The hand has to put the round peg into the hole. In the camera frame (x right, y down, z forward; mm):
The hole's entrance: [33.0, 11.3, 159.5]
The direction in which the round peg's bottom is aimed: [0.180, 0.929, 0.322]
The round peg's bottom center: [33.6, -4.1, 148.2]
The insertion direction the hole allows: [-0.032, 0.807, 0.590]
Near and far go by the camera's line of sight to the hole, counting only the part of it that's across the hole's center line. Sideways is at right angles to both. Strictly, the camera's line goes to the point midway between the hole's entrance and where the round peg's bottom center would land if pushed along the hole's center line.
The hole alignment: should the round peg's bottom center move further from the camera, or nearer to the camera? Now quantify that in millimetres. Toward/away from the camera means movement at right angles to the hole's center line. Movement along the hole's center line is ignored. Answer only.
0.0 mm
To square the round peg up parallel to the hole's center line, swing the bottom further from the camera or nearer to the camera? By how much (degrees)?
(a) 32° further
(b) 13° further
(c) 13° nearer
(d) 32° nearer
b
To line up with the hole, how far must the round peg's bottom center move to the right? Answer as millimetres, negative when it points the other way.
0.0
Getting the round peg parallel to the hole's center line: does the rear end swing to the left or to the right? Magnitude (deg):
Right, 16°
